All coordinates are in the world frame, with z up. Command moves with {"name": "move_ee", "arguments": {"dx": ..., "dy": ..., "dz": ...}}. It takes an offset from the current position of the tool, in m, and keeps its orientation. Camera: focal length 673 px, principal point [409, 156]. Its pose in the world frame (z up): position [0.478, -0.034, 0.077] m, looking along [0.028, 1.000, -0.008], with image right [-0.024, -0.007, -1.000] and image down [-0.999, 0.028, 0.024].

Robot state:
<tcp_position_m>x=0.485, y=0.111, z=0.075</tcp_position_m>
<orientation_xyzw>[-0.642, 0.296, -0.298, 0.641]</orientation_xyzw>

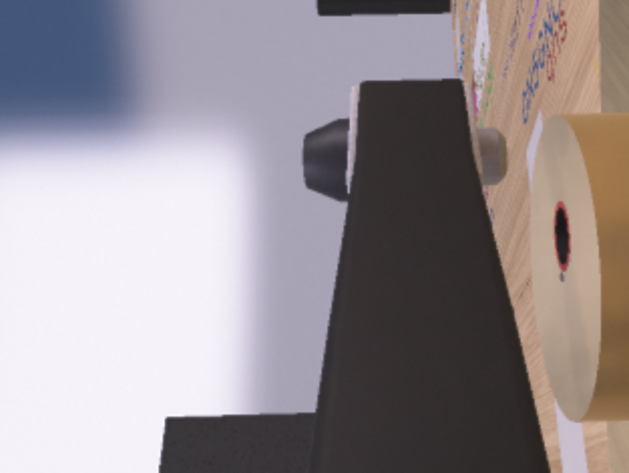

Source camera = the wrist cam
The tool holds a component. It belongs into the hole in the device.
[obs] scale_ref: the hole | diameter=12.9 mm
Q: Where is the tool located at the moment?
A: x=0.485, y=0.111, z=0.075

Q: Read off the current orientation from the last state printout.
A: [-0.642, 0.296, -0.298, 0.641]
